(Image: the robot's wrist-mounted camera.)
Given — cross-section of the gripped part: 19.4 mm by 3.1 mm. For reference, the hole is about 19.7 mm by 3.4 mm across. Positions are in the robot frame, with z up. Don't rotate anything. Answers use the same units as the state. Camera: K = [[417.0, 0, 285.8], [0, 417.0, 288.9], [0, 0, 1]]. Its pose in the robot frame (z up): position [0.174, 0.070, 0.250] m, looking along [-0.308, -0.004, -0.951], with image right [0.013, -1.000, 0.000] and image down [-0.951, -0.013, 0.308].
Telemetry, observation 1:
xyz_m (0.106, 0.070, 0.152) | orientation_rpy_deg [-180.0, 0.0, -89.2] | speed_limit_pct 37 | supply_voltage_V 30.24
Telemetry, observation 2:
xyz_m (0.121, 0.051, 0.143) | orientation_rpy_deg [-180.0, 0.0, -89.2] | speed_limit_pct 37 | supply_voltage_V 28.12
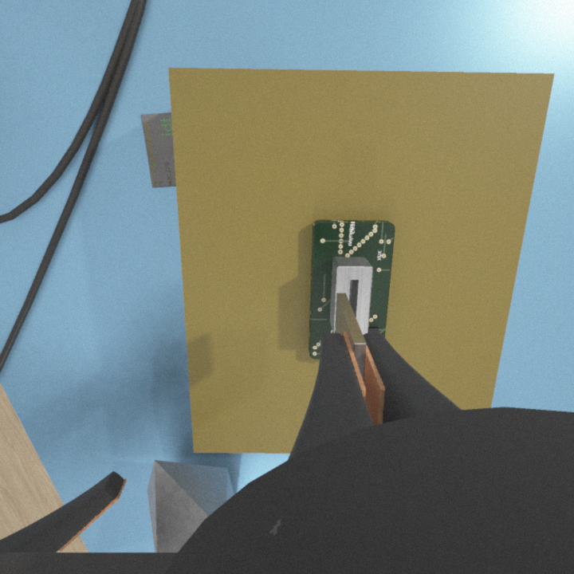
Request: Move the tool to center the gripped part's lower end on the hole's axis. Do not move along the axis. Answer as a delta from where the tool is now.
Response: (-0.004, -0.009, 0.000)

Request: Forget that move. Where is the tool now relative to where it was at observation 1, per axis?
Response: (0.015, -0.019, -0.009)

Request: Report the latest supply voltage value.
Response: 28.12 V

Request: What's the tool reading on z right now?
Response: 0.143 m
